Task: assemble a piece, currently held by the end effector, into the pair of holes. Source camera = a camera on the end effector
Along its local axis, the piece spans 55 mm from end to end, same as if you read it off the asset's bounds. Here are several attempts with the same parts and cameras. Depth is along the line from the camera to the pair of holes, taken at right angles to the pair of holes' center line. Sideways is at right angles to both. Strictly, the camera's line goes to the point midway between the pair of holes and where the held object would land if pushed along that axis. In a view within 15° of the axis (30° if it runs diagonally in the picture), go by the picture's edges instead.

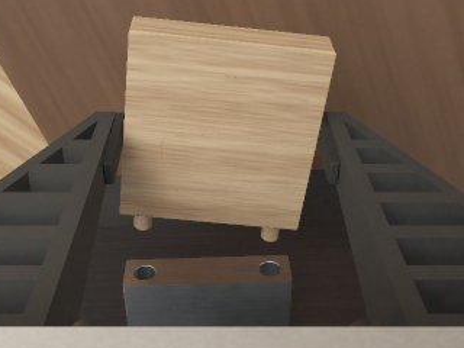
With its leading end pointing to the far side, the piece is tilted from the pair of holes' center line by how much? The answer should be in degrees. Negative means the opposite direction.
2
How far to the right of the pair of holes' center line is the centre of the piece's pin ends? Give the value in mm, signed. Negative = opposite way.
0.2
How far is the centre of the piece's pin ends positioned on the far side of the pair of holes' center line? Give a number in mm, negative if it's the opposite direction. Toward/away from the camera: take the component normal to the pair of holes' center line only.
2.6
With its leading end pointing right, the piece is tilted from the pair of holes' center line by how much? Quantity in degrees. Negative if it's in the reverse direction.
-8
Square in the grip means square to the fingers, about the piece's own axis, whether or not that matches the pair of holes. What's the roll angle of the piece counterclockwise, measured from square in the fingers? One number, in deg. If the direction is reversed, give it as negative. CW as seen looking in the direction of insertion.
0

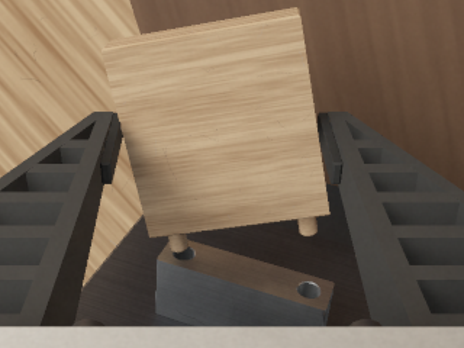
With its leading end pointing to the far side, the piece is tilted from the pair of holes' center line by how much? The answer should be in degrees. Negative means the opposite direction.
-7
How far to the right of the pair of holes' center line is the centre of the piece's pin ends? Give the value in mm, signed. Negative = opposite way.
-1.0
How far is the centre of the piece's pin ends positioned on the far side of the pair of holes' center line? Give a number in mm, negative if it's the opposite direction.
4.8
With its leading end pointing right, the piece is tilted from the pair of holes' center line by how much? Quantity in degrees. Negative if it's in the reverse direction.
15
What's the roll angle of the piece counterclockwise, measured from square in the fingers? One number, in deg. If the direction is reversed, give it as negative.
-5

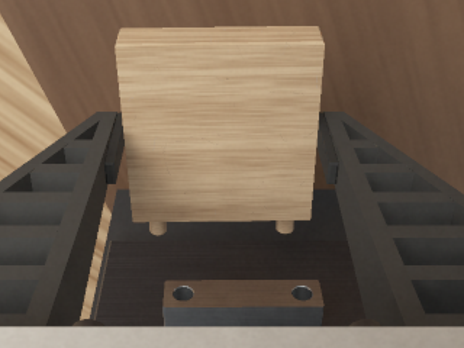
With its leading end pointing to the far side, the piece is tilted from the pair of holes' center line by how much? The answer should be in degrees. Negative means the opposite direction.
3
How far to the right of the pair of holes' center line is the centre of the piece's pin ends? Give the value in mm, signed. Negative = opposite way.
-5.9
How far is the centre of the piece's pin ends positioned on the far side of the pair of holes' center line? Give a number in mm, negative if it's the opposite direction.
-0.3
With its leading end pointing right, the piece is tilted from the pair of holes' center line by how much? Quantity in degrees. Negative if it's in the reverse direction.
1
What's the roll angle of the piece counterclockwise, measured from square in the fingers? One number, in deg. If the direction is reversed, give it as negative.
0

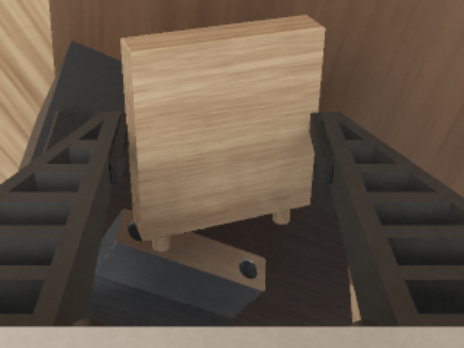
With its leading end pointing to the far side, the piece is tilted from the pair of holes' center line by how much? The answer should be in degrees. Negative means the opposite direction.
-2
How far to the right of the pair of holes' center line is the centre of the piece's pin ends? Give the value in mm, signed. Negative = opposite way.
2.4
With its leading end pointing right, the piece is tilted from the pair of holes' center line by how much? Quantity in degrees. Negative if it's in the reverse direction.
33
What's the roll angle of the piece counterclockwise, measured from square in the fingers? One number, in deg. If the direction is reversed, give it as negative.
20

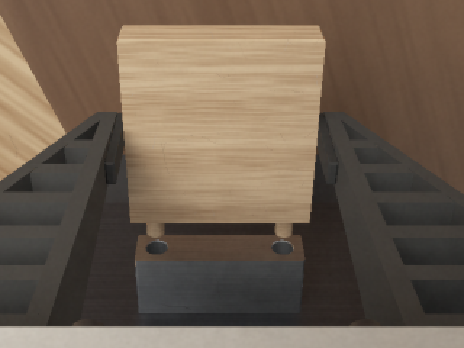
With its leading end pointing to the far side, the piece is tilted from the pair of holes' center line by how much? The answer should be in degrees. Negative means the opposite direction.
0
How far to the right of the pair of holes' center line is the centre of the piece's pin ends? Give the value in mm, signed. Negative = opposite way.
0.0
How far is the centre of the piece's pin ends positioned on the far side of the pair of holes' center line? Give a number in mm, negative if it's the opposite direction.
0.0
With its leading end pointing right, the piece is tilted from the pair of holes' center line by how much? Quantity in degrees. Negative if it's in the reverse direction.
0
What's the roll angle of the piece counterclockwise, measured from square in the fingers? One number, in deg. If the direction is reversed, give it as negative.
0

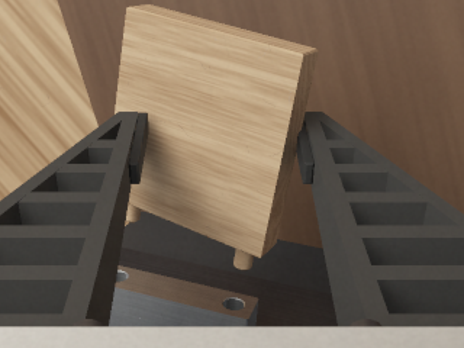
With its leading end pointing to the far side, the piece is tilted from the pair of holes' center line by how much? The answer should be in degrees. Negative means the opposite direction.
2
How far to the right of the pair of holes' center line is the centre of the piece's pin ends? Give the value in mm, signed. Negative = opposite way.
2.0
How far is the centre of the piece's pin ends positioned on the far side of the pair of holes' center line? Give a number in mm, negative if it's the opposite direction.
-3.2
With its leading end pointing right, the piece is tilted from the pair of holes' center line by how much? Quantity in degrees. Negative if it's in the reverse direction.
-5
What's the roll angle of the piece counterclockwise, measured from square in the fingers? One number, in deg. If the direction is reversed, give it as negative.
-29

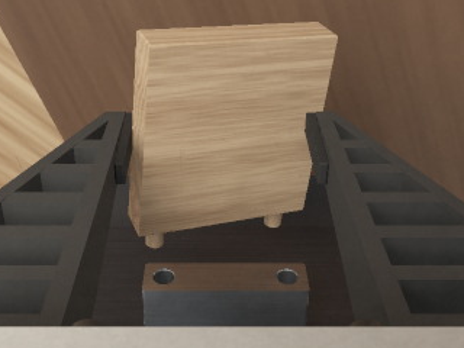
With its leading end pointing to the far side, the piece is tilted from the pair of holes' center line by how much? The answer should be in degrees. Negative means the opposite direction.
0
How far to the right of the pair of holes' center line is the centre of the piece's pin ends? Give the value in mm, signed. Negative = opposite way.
-2.7
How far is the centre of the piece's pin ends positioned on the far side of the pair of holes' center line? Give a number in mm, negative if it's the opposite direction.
1.1
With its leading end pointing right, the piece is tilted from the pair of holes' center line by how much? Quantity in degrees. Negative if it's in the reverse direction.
-6
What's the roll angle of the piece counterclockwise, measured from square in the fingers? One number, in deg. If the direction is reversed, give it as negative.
22

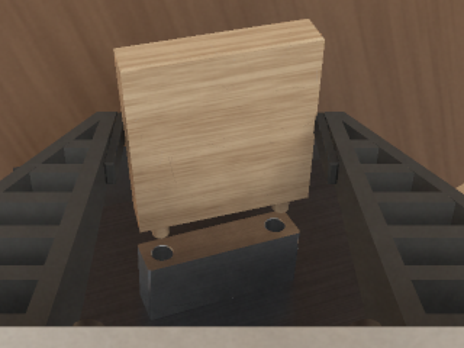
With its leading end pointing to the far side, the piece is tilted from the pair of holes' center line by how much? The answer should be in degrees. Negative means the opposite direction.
7
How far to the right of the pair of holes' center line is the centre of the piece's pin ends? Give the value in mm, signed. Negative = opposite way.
0.2
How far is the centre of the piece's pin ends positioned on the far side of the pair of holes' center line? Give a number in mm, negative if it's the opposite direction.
-0.2
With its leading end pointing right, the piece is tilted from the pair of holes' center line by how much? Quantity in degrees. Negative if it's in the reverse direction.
2
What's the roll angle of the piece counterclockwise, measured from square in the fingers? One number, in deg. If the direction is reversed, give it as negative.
15
